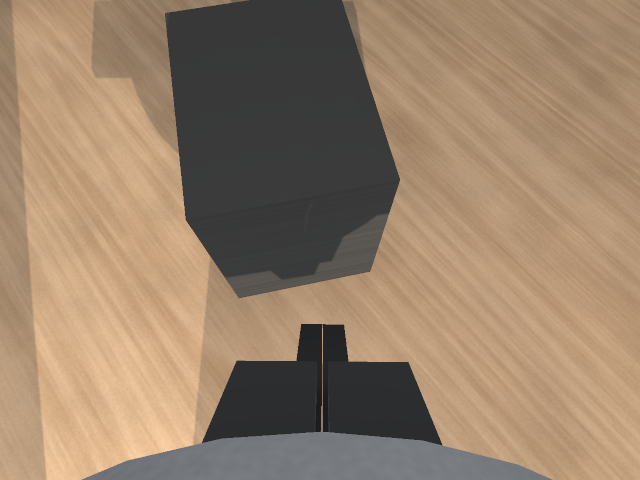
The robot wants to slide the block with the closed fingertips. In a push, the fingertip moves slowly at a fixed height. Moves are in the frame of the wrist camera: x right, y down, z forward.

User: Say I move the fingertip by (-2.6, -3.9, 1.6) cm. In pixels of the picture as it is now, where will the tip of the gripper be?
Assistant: (239, 219)

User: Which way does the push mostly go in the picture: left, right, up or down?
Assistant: up

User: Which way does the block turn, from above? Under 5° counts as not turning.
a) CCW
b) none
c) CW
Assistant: c

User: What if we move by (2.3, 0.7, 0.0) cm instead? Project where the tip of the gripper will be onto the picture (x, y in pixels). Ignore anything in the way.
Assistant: (403, 379)

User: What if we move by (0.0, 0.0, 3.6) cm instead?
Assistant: (321, 328)

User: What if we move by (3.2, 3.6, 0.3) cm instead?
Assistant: (431, 477)

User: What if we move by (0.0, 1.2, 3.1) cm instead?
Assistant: (321, 365)

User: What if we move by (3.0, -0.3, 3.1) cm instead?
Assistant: (408, 321)

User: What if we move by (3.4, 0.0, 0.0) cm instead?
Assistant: (442, 354)

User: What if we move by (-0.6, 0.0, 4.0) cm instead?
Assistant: (304, 326)
